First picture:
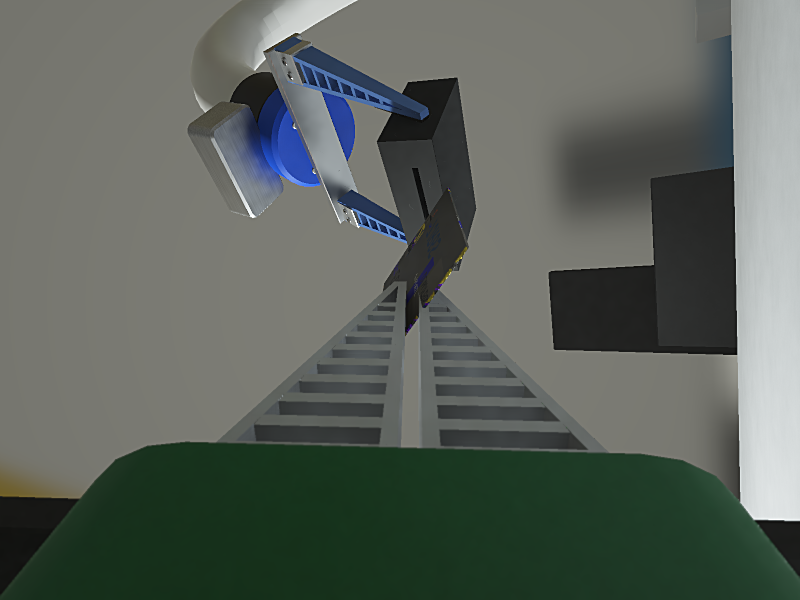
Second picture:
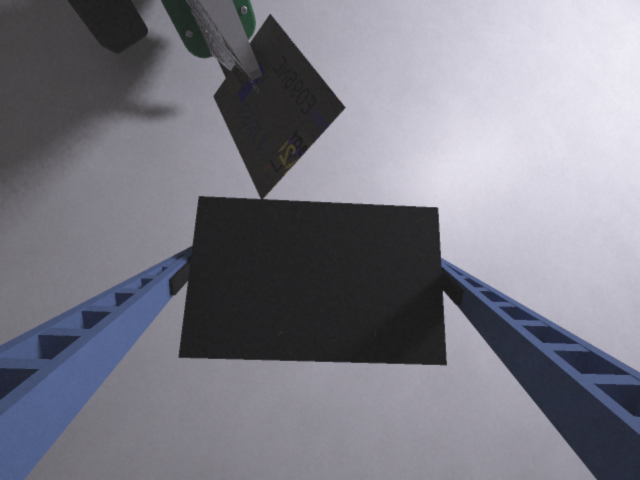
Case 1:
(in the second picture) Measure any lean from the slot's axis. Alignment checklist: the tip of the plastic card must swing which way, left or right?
left

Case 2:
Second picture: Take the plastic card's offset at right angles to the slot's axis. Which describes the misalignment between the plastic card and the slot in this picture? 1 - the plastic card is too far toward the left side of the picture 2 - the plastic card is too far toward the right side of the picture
1

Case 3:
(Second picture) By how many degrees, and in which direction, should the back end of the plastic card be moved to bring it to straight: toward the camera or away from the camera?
21°, toward the camera

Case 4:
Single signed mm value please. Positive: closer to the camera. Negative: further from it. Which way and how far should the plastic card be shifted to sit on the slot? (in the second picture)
3

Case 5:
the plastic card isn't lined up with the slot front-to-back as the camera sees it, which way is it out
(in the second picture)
back, away from the camera
